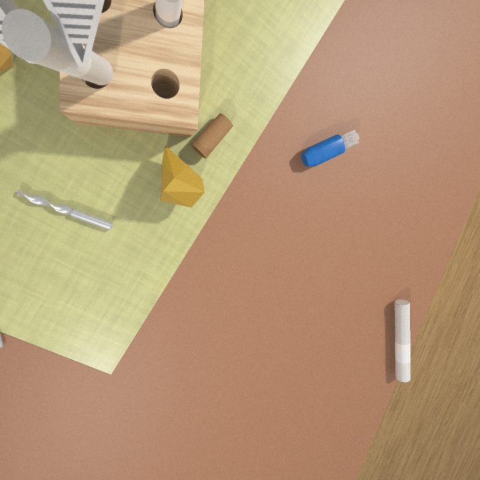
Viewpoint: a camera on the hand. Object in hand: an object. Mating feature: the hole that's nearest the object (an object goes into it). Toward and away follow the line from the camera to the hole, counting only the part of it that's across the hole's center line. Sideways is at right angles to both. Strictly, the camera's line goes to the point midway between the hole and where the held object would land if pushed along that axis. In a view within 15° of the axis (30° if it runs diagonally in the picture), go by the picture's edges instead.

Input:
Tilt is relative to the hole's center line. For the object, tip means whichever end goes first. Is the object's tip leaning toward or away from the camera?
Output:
It's leaning away from the camera.

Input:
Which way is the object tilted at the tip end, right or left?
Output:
Right

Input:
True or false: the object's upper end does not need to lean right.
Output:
false

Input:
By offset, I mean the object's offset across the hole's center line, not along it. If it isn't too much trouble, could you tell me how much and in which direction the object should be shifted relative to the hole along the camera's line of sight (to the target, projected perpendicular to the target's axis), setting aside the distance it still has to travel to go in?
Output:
1.8 mm away from the camera

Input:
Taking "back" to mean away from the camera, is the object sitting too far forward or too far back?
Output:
too far forward

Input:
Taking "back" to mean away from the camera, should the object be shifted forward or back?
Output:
back

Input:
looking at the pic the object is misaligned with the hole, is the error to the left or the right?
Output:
to the right
